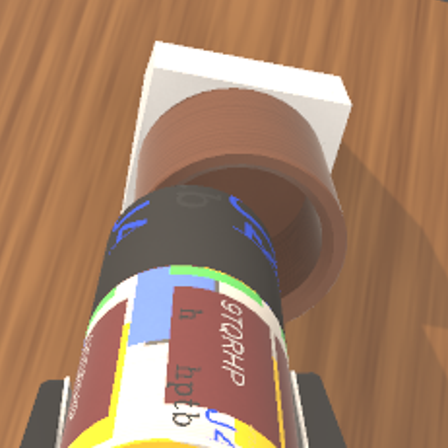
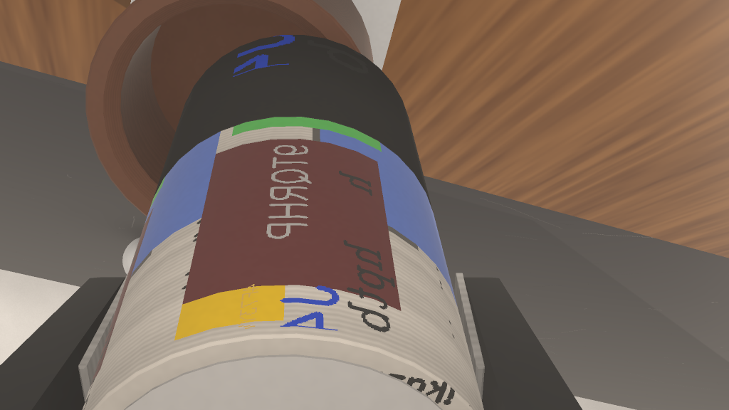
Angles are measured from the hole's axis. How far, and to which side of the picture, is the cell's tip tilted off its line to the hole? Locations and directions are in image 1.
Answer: 2° to the right
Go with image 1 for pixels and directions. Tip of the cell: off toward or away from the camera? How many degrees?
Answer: Away, 5°
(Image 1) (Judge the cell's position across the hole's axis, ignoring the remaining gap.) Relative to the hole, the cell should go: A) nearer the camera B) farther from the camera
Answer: B
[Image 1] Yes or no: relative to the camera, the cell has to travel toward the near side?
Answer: No
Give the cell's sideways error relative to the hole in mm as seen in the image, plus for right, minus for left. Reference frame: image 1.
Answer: -9.7 mm
